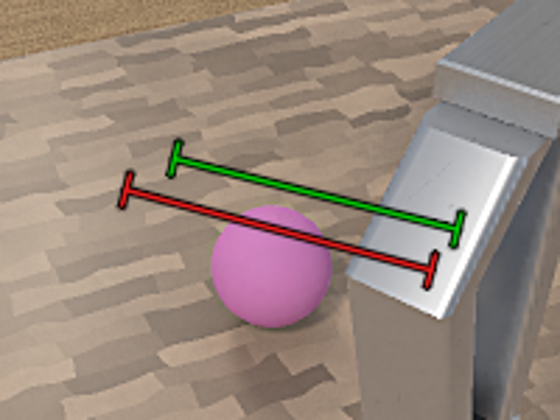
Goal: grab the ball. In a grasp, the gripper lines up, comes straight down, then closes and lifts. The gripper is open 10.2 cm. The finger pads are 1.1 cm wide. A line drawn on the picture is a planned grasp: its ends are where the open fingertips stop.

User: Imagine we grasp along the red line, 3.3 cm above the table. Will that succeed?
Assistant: No
